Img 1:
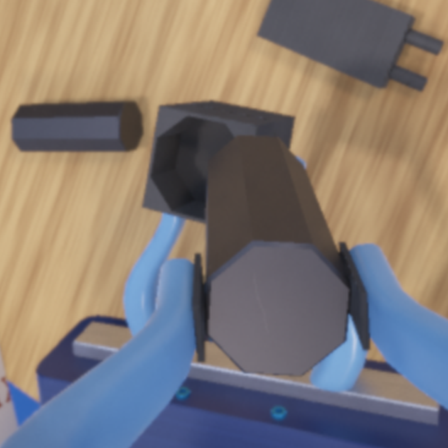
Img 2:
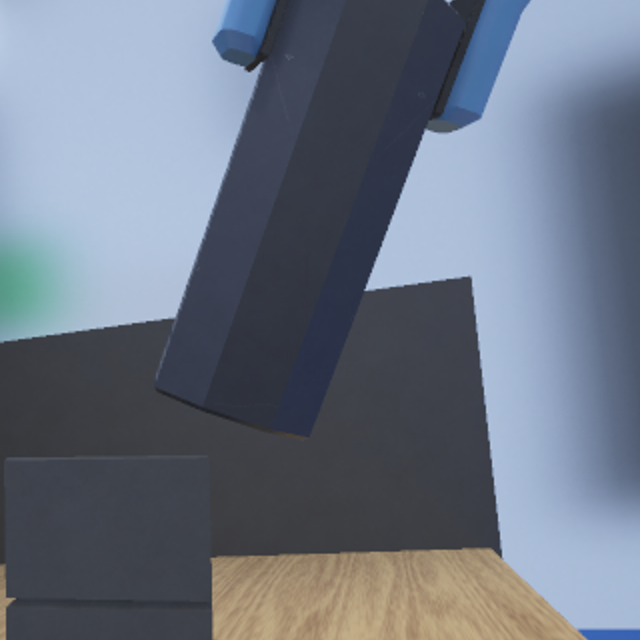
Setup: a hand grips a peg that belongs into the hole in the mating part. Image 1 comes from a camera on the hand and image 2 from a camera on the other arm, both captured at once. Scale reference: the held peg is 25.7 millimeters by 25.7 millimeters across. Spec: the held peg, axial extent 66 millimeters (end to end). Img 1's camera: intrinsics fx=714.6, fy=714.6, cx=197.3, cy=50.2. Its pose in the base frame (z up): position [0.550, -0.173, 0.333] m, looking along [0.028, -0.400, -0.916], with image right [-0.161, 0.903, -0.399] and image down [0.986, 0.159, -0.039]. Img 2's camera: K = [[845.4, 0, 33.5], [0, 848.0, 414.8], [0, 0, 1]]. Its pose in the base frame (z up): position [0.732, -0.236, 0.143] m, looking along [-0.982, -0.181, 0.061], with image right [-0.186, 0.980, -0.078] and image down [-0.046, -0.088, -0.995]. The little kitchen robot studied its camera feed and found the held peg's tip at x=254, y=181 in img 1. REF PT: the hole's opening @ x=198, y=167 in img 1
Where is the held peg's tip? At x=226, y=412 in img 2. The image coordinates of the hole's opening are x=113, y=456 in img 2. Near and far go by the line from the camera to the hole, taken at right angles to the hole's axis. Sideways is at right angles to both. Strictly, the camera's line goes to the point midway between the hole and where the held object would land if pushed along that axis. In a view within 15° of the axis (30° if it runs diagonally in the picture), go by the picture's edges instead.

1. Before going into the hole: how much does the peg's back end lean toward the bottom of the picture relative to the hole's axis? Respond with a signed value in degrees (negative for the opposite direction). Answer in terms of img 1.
19
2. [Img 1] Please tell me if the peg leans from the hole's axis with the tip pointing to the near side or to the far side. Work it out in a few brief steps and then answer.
Tip at x=254, y=181
50 mm back along its center line: x=270, y=268
If it were straight, that would be at x=189, y=215
The difference has a component of 47.3 px to the near side
At about 4.65 px/mm, that's 47.3 / 4.65 = 10.2 mm
Its back end leans asin(10.2 / 50) = 12° that way, so its tip points to the far side
So: Far side
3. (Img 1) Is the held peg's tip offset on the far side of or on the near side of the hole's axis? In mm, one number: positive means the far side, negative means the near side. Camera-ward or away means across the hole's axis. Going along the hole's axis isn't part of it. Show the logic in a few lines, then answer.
Img 1: tip at x=254, y=181, hole at x=198, y=167
Img 2: tip at x=226, y=412, hole at x=113, y=456
Let g be the gap along the axis, d the offset away from img 1's camera, and s the offset downward in img 1
s ≈ 9.4 mm
In img 1 it looks -13.2 mm out along the axis: 0.36 g + 0.93 d - 0.06 s = -13.2
In img 2 it looks 7.1 mm out along the axis: 1.0 g = 7.1
Solving: g = 7.1 mm, d = -16.3 mm
So: -16.3
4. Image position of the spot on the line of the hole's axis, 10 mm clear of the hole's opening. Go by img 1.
x=185, y=172
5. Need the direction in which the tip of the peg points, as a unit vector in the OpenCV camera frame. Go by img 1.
[0.02, -0.17, 0.99]
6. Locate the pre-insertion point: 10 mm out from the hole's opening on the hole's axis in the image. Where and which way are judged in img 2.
x=112, y=397
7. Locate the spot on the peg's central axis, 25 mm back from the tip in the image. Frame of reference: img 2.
x=278, y=266
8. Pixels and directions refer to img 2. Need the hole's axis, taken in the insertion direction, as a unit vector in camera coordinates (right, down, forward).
[0.01, 1.00, -0.05]
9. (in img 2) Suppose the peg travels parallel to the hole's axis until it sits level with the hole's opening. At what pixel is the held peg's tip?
x=227, y=455
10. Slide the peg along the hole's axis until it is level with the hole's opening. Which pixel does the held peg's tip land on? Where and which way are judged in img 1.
x=261, y=177
